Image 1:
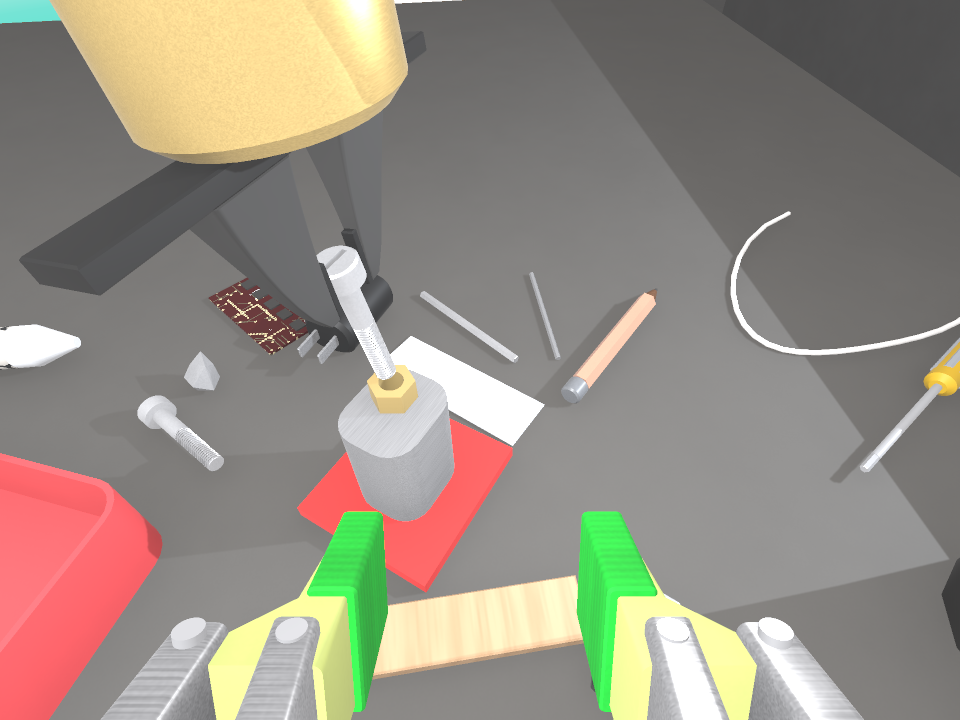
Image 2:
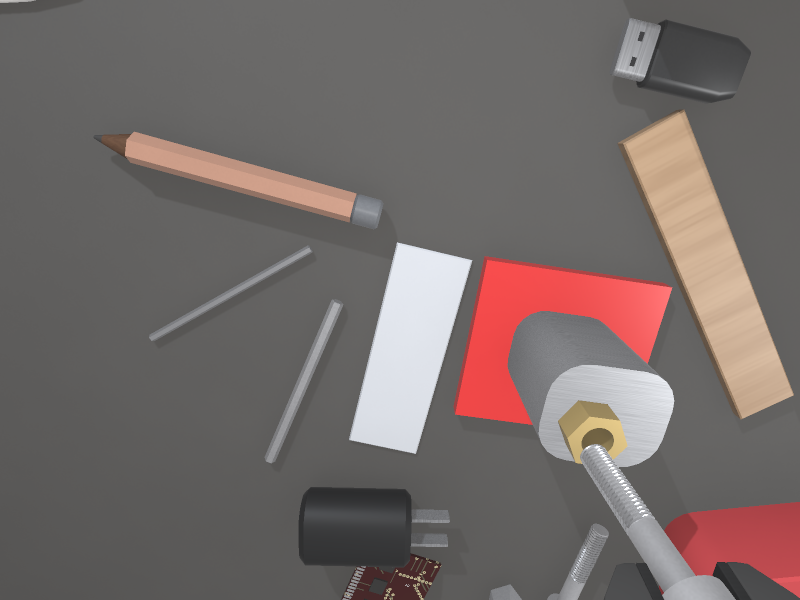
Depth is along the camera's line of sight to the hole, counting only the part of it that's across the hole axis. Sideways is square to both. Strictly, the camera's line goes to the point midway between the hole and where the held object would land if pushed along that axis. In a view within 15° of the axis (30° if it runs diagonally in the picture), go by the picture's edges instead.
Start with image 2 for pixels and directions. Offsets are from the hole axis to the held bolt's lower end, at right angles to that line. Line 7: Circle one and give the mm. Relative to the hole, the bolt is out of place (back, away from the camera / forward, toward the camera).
Back, away from the camera, 1 mm
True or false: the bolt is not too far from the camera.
False
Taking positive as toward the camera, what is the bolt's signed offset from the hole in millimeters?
-1 mm
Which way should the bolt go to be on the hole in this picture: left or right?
right
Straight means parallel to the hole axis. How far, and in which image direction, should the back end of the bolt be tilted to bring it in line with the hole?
2° to the left
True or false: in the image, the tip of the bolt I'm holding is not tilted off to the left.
False
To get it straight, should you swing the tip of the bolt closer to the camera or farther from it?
farther
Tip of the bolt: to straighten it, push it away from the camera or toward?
Away
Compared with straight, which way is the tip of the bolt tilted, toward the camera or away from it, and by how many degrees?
Toward the camera, 8°
